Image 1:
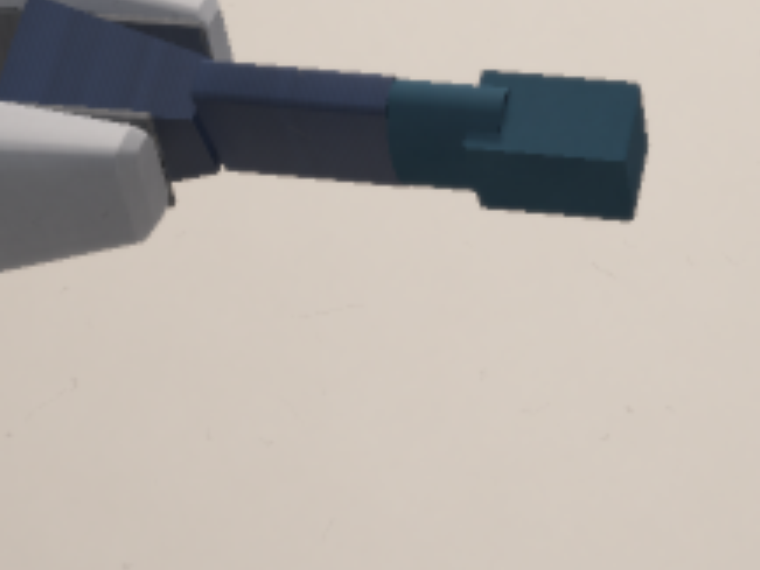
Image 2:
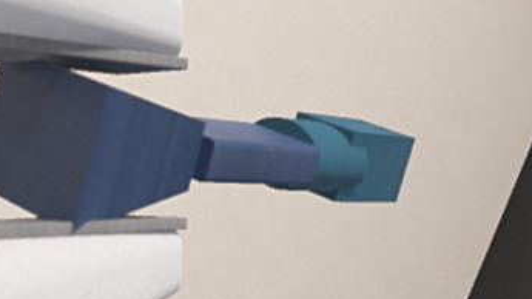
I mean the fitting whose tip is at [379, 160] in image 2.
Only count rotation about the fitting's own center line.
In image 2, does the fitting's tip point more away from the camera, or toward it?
away
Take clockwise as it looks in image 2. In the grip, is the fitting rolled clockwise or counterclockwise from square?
clockwise
